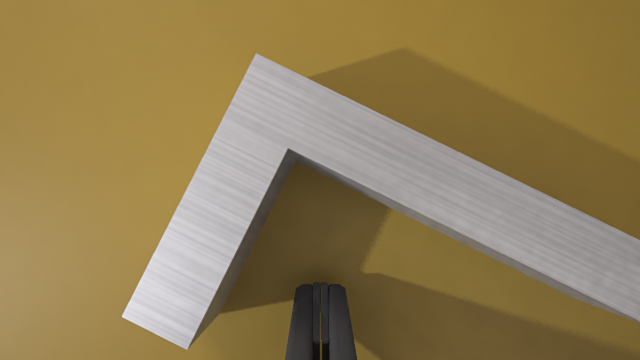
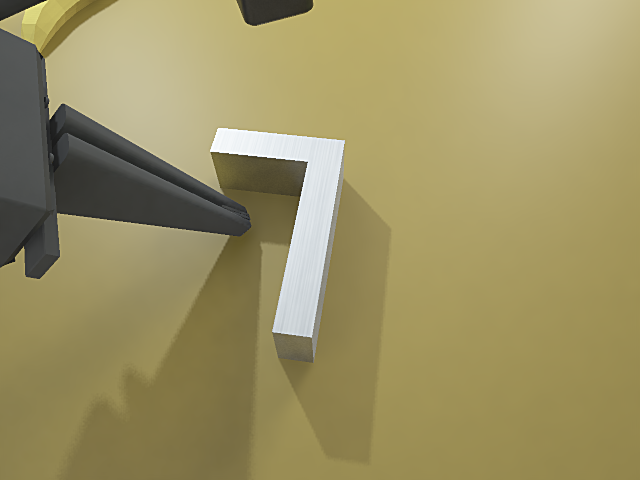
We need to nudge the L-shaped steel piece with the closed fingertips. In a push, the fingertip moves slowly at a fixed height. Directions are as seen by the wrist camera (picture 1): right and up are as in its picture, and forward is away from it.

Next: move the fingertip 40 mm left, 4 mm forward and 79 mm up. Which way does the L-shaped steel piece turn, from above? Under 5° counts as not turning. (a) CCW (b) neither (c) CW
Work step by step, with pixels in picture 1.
The push goes from (320, 292) to (202, 53).
In picture 1, it goes mostly up.
The center of mass is at (367, 202). Projected to the push's height, it's at (362, 202).
The push's line passes left of the center of mass.
Pushing up, left of the center of mass, turns it clockwise.
Answer: c
